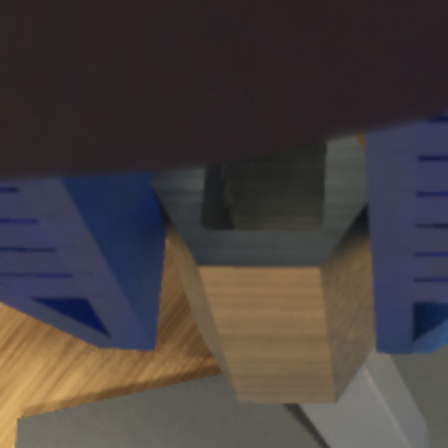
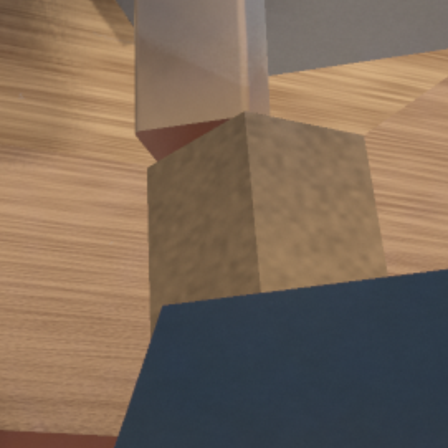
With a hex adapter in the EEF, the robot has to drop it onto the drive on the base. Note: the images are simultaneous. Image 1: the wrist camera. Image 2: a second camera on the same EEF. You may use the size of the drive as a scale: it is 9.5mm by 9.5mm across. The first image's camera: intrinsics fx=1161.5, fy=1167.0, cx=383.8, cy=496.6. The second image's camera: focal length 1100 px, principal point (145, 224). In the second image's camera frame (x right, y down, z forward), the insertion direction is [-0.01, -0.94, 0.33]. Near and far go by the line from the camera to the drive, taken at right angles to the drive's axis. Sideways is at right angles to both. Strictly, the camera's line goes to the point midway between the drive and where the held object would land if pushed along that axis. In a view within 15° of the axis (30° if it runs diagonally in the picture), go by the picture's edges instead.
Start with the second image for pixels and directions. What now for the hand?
Swing the hex adapter's tail end 16.0 degrees further from the camera, pivoting on its leading end. Turn it 5.8 degrees anticlockwise, as seen from its tail end. Move the hex adapter 4 mm to the left and 1 mm further from the camera. Then slide it straight on.
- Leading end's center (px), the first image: (291, 329)
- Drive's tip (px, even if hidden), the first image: (304, 314)
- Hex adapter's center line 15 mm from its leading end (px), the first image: (277, 248)
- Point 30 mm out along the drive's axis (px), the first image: (183, 121)
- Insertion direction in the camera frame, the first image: [0.28, 0.40, 0.87]
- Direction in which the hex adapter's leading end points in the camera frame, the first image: [0.01, 0.35, 0.94]
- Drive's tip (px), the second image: (205, 146)
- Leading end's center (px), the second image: (261, 186)
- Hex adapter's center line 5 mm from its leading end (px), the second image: (266, 237)
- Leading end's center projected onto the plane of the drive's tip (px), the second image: (259, 139)
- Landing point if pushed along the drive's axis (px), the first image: (305, 350)

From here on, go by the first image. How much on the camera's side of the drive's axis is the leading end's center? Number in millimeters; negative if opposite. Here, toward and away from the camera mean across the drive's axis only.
4
